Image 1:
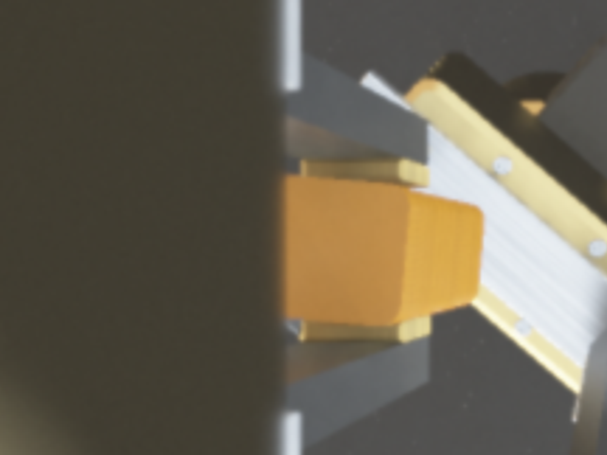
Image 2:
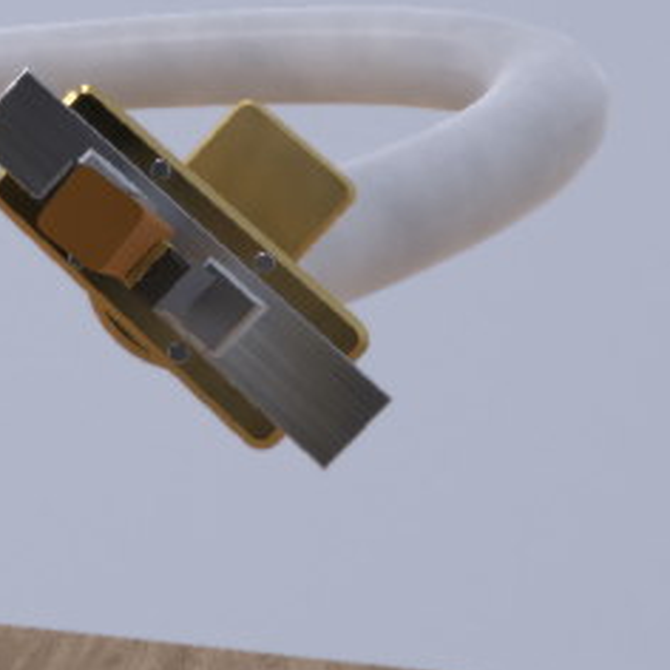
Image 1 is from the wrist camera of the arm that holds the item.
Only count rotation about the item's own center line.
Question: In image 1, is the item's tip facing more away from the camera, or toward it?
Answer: Away
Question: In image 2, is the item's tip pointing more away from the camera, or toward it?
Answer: Toward
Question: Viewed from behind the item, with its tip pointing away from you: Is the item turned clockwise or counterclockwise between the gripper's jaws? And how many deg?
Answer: Clockwise, 5.0°
